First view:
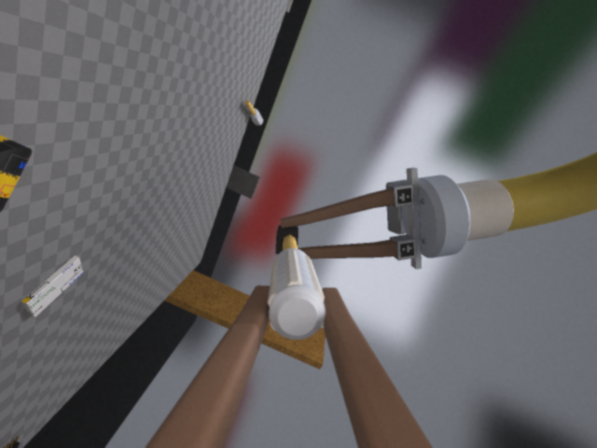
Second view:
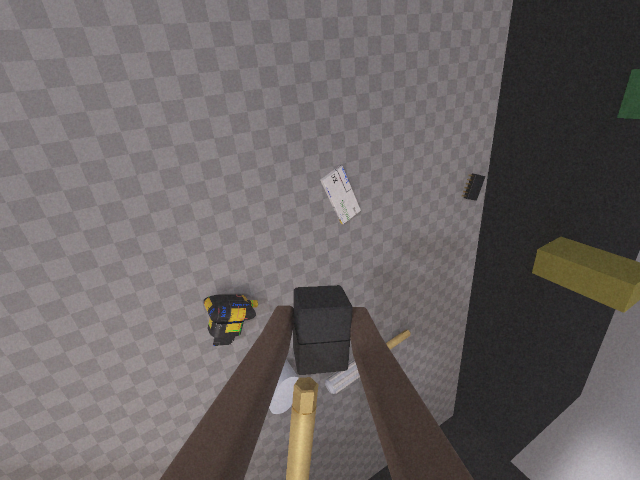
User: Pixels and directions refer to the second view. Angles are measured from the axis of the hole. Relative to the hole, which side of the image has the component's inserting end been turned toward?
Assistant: Right
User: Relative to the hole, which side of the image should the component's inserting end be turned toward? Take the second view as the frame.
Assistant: Left
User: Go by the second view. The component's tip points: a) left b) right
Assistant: b
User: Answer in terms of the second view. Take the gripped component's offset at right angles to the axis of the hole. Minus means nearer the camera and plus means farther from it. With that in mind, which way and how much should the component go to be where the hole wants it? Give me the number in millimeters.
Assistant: +2.7 mm
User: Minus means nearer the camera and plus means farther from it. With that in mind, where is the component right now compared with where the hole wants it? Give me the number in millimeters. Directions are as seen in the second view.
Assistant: -2.7 mm
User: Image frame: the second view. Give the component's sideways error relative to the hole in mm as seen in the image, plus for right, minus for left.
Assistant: -4.6 mm
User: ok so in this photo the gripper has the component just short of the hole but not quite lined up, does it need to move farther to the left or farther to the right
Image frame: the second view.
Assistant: farther to the right
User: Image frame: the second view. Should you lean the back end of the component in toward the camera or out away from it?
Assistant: away
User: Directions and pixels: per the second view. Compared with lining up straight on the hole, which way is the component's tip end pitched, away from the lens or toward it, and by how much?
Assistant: Away from the lens, 3°
